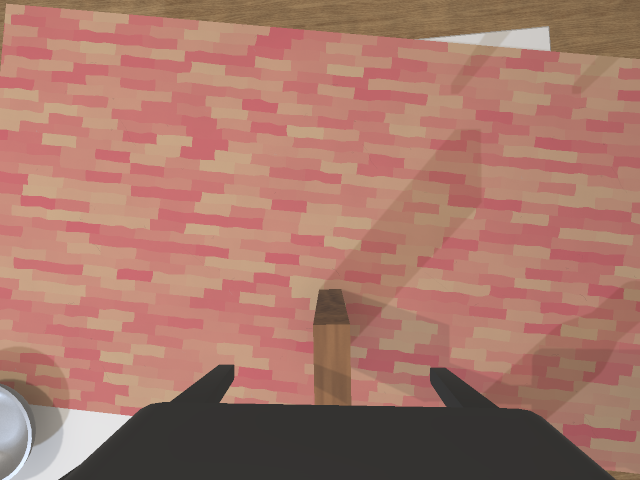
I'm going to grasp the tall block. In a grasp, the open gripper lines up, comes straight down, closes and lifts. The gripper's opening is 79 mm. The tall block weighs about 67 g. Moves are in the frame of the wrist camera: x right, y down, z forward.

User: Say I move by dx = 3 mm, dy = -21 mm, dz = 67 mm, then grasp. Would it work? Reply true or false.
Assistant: false

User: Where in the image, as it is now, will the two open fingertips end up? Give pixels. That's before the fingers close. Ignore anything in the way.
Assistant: [267, 293] and [399, 295]

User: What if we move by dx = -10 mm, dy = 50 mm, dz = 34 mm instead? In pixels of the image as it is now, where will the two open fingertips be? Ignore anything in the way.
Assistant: [231, 444] and [388, 447]

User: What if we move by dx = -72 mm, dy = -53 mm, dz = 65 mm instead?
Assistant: [141, 240] and [273, 240]

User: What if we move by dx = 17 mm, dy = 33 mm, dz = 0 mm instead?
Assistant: [276, 453] and [473, 457]

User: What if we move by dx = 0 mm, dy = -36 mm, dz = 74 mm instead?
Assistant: [264, 268] and [391, 269]
